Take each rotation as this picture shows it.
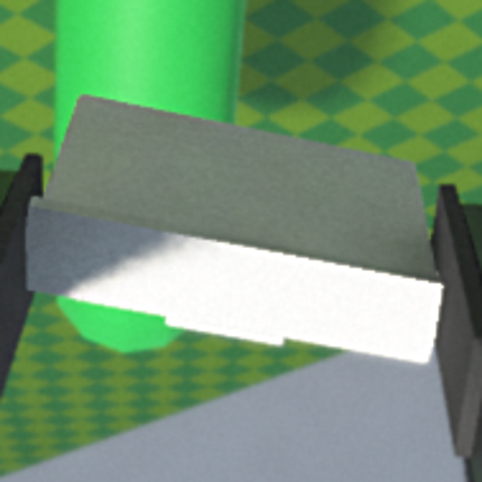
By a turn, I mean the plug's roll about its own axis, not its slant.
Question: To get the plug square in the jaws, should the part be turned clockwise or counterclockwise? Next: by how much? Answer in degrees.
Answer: 8 deg counterclockwise
